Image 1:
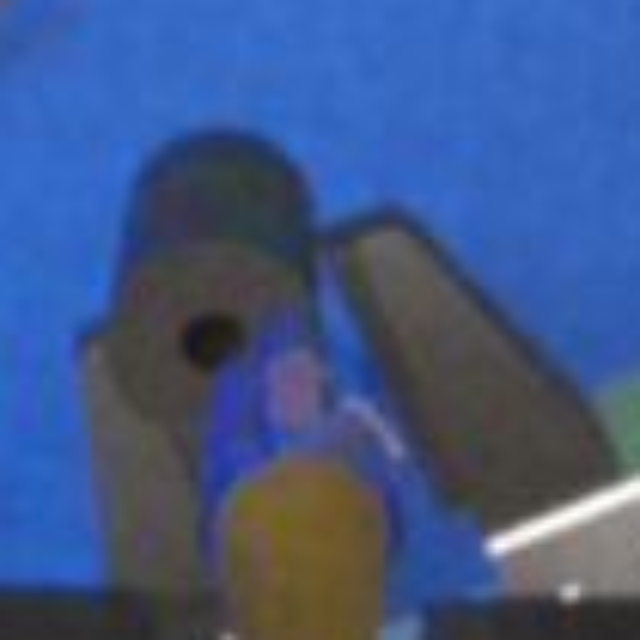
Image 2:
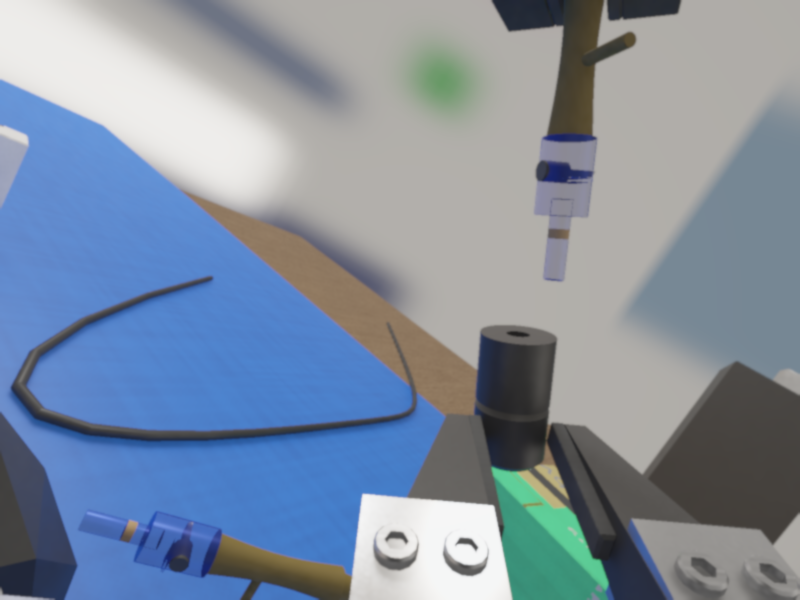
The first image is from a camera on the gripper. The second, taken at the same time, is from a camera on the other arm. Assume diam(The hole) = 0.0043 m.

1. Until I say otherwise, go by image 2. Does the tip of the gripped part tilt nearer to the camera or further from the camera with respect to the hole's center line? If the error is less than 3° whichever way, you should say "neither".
neither
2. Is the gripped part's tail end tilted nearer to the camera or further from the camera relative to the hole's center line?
Further
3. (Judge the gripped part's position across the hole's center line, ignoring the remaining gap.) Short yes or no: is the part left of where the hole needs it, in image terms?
No
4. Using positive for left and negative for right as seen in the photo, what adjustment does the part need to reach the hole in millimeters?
+5.4 mm
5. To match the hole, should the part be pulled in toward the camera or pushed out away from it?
Pulled in
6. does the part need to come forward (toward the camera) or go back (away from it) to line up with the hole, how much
forward, 4.7 mm
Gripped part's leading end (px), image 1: [291, 330]
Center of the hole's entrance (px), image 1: [213, 343]
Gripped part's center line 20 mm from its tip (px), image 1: [298, 479]
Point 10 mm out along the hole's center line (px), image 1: [209, 411]
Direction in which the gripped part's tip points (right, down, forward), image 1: [0.03, -0.17, 0.98]
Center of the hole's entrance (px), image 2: [518, 334]
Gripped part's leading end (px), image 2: [553, 279]
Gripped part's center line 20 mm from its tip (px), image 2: [565, 170]
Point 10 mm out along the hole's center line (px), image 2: [523, 281]
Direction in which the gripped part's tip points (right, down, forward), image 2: [-0.06, 0.98, 0.17]
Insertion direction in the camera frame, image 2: [-0.04, 0.98, 0.19]
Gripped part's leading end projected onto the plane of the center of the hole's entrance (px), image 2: [548, 331]
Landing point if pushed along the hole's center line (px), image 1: [289, 266]
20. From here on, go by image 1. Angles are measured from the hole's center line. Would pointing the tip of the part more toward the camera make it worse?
No
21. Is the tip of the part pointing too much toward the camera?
No
